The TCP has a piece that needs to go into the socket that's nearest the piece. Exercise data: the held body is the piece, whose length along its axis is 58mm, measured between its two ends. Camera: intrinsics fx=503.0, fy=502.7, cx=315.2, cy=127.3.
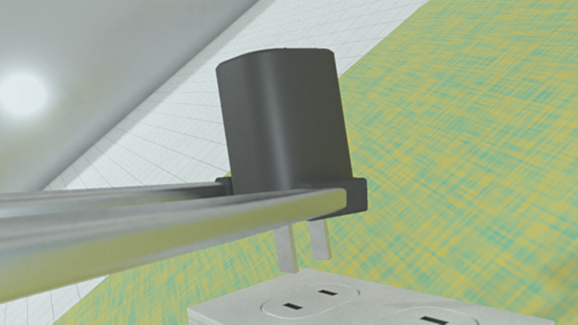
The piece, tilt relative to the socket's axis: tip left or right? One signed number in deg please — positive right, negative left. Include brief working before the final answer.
Tip at x=306, y=265
50 mm back along its center line: x=279, y=86
If it were straight, that would be at x=284, y=85
The difference has a component of 5.5 px left
At about 3.62 px/mm, that's 5.5 / 3.62 = 1.5 mm
Its tail end leans asin(1.5 / 50) = 2° that way, so its tip points right
Answer: 2
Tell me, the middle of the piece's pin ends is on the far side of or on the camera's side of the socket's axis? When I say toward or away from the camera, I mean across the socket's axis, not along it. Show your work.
Tip at x=306, y=265, socket at x=310, y=299
Gap along the axis ≈ 10.2 mm
Pushed straight in, it lands at x=311, y=302
Its miss has a component of 3.3 px towards the camera
Scale that way ≈ 1.18 px/mm
Offset = 3.3 / 1.18 = 2.8 mm
Answer: camera's side
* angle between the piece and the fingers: 85°
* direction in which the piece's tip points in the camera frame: [0.15, 0.99, -0.01]
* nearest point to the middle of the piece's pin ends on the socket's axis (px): x=306, y=263
